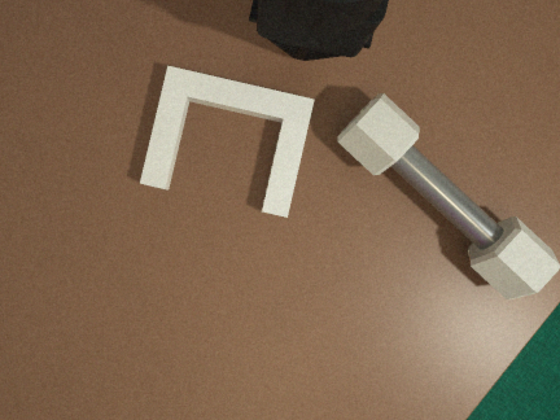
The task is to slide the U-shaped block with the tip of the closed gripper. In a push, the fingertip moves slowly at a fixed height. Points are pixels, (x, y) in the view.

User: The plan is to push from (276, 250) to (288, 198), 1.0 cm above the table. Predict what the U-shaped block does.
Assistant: It slides, and turns counterclockwise by about 10° (seen from above).
